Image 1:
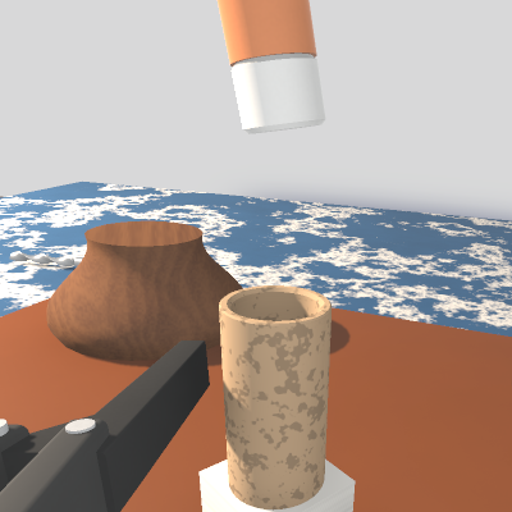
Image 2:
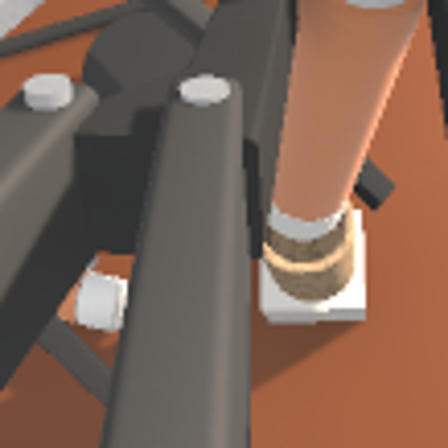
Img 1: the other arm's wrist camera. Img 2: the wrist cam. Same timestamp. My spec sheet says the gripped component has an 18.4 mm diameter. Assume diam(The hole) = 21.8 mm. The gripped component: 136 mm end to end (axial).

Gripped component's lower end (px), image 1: (285, 129)
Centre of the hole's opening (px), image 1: (276, 302)
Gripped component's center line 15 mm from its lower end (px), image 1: (272, 53)
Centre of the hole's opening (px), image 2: (302, 222)
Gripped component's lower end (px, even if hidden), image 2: (301, 202)
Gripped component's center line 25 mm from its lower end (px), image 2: (313, 159)
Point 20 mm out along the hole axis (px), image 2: (297, 204)
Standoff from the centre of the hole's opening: 39.6 mm
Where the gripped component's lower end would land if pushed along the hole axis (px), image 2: (310, 238)
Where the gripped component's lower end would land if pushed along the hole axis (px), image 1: (285, 297)
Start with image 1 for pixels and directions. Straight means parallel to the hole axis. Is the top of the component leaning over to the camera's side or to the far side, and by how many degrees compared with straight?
To the far side, 4 degrees.
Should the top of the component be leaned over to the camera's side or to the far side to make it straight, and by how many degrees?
To the camera's side, 4 degrees.
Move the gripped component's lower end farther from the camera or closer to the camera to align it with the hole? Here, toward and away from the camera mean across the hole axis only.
Closer
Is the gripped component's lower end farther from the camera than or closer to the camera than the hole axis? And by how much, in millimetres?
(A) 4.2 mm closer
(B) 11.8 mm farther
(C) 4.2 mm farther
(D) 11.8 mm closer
C
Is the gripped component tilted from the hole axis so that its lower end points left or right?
Right
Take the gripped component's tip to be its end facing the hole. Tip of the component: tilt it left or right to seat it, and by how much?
Left by 11°
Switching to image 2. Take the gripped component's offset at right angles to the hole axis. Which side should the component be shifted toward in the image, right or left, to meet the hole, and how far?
Left, 2.3 mm
